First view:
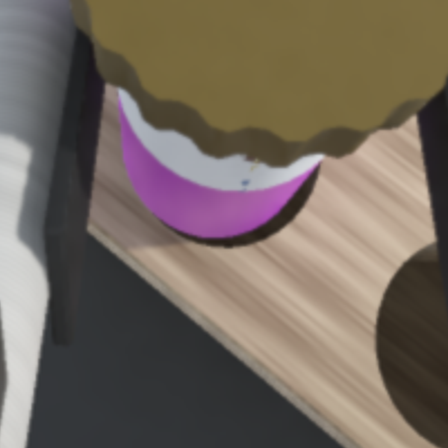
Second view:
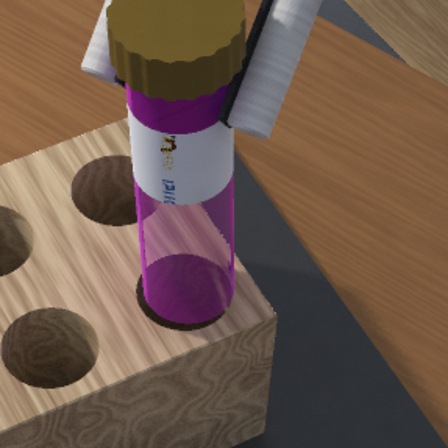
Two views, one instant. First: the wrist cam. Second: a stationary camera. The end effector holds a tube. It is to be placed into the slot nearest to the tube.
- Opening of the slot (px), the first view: [225, 145]
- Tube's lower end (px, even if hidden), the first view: [214, 140]
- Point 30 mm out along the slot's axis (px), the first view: [226, 108]
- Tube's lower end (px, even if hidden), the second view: [189, 289]
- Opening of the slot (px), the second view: [184, 291]
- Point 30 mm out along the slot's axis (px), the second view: [186, 227]
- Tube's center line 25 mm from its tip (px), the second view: [186, 234]
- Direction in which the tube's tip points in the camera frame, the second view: [0.02, 0.54, 0.84]
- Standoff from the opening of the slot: 2.5 mm
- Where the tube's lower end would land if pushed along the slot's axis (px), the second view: [188, 294]
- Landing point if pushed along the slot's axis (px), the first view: [214, 143]

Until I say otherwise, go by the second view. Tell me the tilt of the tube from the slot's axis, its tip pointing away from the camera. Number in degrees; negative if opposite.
-1

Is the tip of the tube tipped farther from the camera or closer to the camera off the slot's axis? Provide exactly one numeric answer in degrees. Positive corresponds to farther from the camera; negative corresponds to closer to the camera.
-1

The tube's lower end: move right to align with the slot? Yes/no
No

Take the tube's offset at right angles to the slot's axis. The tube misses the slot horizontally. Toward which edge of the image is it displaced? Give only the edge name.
right

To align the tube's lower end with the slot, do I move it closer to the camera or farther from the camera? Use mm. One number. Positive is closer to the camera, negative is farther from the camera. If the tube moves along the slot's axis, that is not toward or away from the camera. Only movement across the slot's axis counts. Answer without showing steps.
-0.9
